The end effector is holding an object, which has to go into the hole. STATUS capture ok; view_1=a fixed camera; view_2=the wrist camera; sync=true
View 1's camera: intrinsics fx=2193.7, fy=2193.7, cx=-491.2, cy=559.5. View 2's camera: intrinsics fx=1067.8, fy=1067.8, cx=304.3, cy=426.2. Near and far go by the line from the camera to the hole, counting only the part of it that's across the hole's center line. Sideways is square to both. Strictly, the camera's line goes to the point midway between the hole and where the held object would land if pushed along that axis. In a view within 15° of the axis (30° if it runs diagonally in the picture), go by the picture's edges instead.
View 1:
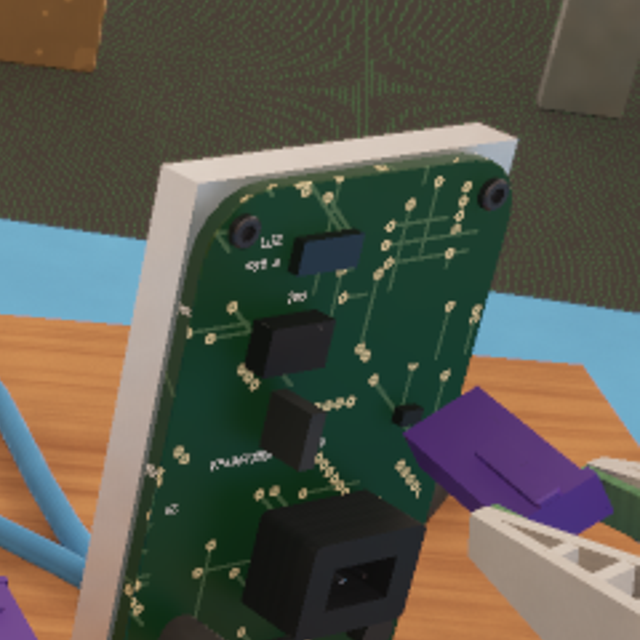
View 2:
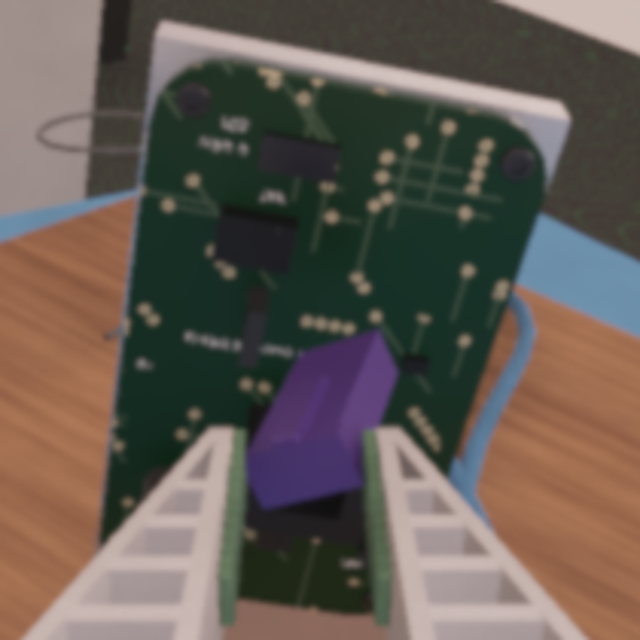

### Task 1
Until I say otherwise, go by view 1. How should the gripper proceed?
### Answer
Tilt the object's back end 8° toward the top of the picture and 12° further from the camera, pivoting on its leading end. Twist it 37° clockwise, as seen from its back end. Move the object 25 mm toward the bottom of the picture and 15 mm further from the camera. Then push it straight in.
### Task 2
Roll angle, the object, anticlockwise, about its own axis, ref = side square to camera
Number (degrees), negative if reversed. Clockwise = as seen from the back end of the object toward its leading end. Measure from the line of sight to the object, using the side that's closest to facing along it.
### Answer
-17
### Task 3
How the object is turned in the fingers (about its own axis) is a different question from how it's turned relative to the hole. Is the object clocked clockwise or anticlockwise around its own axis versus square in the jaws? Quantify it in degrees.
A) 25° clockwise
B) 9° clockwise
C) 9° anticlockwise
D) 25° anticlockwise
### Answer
D
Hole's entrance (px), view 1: (360, 583)
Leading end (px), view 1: (446, 425)
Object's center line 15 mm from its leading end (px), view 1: (508, 477)
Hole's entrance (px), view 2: (305, 497)
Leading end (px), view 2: (349, 361)
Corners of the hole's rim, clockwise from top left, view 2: (271, 472), (348, 485), (338, 520), (263, 509)
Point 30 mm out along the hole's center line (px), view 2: (305, 639)
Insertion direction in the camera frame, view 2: [0.00, -0.56, 0.83]
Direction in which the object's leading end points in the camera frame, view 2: [0.24, -0.52, 0.82]
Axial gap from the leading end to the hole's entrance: 7 mm
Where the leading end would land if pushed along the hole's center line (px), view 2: (347, 335)
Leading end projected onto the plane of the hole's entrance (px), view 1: (409, 404)
